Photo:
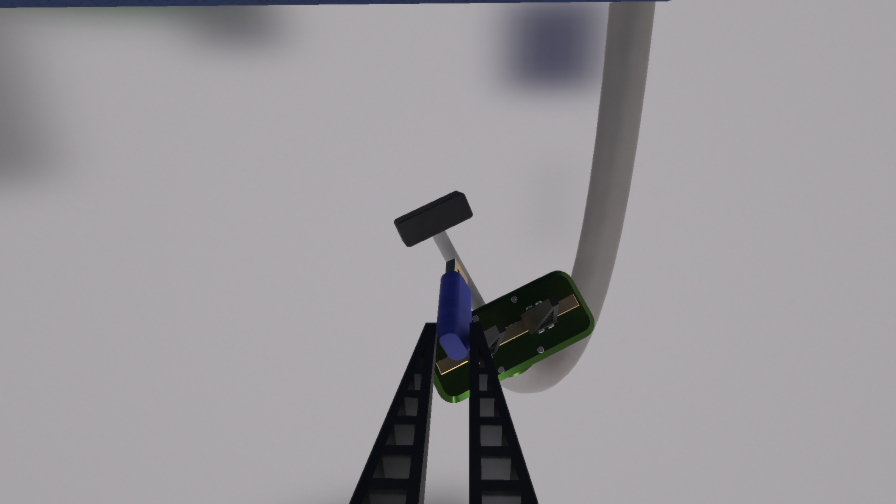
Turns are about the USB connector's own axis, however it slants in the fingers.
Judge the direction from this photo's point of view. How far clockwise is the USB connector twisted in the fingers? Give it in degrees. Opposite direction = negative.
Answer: -26

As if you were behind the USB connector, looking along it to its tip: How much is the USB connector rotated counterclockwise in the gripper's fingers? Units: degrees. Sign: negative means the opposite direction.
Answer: 26

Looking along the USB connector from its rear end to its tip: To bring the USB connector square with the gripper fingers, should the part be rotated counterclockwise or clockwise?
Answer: clockwise

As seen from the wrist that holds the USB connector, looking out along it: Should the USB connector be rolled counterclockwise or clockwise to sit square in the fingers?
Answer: clockwise

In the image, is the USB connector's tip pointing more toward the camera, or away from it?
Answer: away
